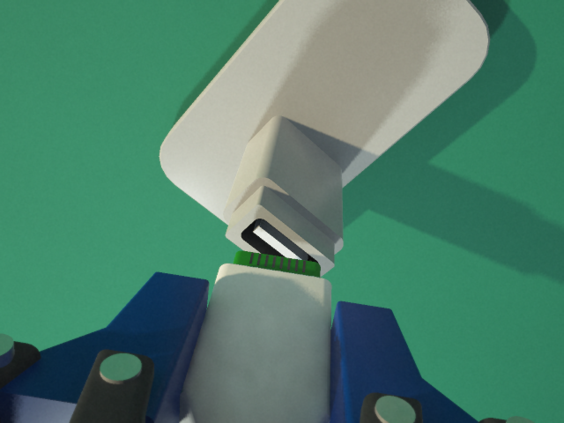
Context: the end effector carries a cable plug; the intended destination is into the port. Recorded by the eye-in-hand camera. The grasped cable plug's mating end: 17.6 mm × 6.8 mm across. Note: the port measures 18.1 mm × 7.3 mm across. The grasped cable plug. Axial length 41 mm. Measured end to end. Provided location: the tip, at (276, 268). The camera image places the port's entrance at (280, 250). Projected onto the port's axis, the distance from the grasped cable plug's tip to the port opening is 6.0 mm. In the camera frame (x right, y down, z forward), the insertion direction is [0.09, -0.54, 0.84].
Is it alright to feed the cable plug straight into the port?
Not yet. Roll the cable plug 35 degrees clockwise, as seen from its tail end. Then slide it straight in.
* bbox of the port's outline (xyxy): [237, 215, 322, 282]
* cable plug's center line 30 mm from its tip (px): (257, 391)
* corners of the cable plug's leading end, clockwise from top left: (236, 248), (321, 262), (316, 287), (233, 274)
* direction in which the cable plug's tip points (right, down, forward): [0.09, -0.54, 0.84]
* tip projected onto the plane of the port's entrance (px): (279, 250)
